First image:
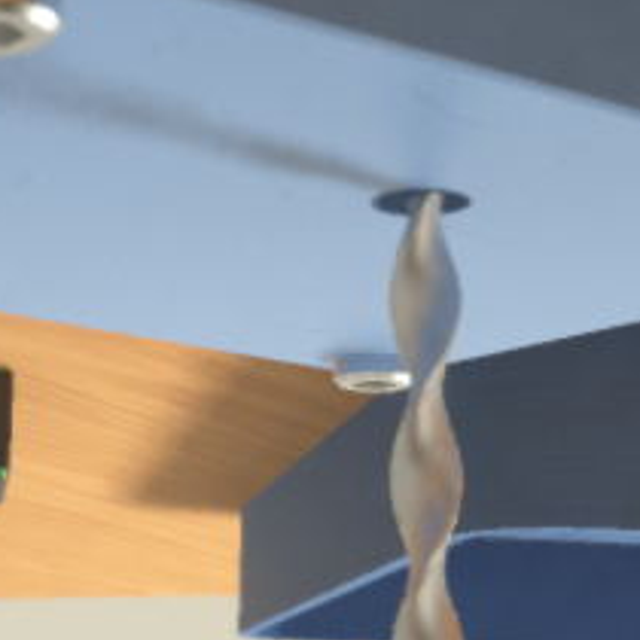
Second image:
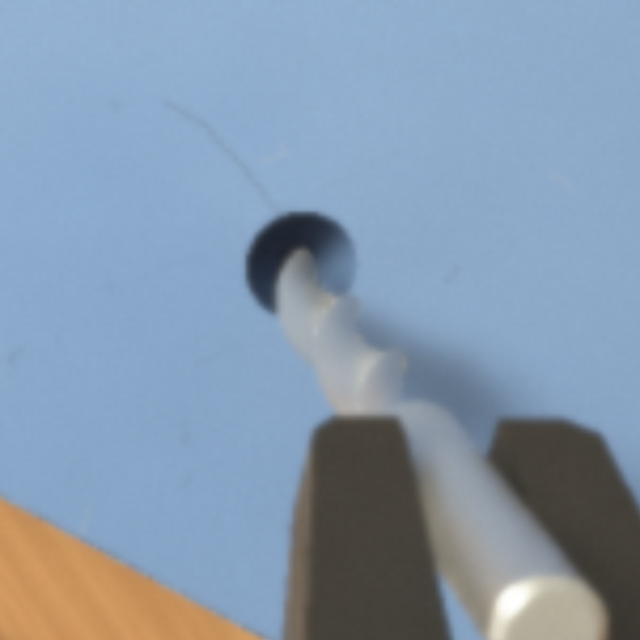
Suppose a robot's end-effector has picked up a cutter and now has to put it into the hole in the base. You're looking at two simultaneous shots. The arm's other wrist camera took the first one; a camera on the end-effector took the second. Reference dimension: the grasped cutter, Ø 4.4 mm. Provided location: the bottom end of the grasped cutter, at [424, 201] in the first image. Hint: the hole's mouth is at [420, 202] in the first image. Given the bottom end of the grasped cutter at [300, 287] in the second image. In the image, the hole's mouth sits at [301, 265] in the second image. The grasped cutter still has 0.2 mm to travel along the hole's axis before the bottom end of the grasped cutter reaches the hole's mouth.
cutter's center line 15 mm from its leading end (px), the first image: [426, 440]
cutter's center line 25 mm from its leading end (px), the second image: [394, 416]
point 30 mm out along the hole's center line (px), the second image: [433, 440]
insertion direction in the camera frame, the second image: [-0.05, -0.21, 0.98]
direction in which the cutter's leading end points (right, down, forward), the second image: [-0.03, -0.18, 0.98]
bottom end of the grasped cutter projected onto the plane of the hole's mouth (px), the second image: [300, 286]
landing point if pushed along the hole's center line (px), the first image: [424, 197]
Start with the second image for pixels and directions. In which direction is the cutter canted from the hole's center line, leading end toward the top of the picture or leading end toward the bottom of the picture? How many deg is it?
2 degrees down
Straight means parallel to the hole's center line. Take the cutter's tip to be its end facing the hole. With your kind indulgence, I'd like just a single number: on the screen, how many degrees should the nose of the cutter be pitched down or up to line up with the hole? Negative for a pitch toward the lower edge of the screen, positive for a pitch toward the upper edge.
+2°
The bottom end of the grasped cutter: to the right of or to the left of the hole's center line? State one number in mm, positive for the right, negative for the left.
0
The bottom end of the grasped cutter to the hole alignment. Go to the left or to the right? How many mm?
0 mm
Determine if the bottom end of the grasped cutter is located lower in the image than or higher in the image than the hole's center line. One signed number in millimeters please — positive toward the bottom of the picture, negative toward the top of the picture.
1
